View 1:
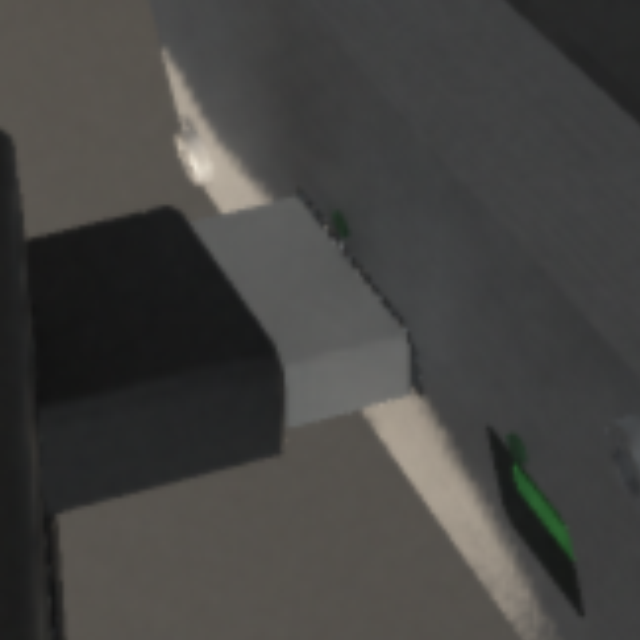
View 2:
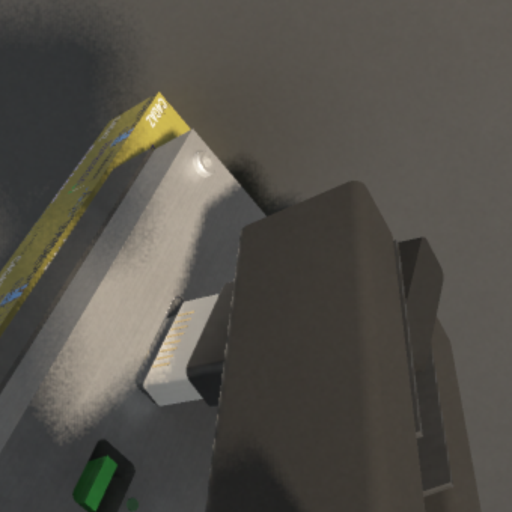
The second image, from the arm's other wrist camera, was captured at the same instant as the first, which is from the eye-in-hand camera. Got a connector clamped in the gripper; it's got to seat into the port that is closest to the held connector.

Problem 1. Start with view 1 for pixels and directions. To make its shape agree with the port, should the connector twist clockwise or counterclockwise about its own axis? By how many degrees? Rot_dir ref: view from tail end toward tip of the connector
0.0°

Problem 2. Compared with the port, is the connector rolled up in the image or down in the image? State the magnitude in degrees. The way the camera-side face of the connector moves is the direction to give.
0.0°

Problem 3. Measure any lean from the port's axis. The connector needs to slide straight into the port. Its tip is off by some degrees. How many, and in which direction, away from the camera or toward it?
6.1 degrees, away from the camera.

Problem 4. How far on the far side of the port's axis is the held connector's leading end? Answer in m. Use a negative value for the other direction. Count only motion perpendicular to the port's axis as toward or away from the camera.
-0.0008
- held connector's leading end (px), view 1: x=352, y=291
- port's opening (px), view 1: x=358, y=288
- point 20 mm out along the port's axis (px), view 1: x=100, y=388
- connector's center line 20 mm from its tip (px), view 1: x=87, y=358
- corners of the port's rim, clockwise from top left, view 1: x=296, y=185, x=410, y=332, x=426, y=402, x=312, y=250
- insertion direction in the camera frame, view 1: [0.94, -0.34, 0.10]
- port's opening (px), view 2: x=168, y=348
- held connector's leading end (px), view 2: x=171, y=352
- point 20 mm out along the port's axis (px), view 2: x=258, y=313
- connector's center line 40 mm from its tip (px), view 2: x=385, y=309
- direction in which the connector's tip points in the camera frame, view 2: [-0.87, 0.21, 0.45]
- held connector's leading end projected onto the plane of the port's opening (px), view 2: x=169, y=353
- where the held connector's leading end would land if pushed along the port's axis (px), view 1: x=360, y=288

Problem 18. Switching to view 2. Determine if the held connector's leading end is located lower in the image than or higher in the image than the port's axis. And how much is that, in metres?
lower, 0.0008 m

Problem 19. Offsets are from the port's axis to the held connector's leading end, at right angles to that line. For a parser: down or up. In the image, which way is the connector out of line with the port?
down
